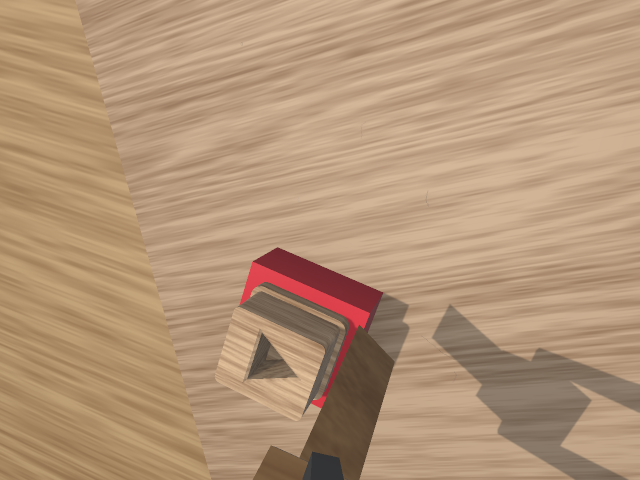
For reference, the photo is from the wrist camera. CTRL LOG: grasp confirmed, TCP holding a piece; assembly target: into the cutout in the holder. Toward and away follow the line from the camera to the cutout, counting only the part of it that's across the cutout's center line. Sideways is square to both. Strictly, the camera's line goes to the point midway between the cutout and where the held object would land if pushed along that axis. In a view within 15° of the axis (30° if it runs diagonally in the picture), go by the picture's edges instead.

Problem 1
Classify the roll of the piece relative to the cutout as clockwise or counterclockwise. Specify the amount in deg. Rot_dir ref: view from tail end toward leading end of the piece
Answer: 0.9° counterclockwise
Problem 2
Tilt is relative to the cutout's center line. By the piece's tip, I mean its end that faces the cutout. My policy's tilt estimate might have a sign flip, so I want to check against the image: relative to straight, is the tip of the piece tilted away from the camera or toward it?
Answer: The tip is tilted toward the camera.
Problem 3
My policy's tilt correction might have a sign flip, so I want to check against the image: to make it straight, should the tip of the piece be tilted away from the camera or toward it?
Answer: The tip should be tilted away from the camera.
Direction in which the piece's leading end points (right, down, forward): [0.30, -0.38, 0.87]
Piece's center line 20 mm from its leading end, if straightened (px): (351, 376)
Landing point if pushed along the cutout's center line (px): (368, 345)
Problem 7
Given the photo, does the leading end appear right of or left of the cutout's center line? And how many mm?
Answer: 23.2 mm right
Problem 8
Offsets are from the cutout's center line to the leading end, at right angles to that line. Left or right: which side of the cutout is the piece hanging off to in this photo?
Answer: right
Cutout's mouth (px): (267, 364)
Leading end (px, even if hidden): (366, 348)
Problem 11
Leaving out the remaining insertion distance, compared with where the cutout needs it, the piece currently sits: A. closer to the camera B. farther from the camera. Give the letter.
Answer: A
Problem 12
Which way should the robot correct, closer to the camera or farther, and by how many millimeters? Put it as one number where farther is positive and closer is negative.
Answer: +30.5 mm
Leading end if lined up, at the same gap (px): (264, 368)
